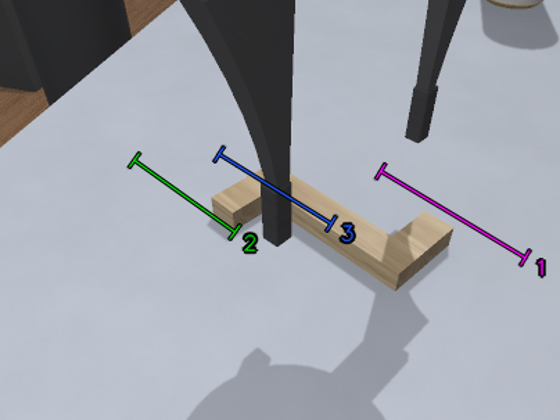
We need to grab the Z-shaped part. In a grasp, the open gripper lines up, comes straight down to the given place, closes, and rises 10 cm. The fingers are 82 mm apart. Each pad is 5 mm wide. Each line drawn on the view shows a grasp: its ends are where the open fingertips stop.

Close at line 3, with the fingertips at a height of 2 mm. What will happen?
A finger hits the Z-shaped part on the way in.
